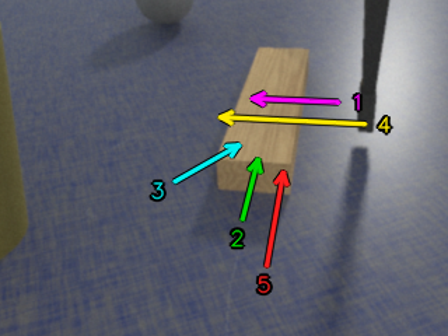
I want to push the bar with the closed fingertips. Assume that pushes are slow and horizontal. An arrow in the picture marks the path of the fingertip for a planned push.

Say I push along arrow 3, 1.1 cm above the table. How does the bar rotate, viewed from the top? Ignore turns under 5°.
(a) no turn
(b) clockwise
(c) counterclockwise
c
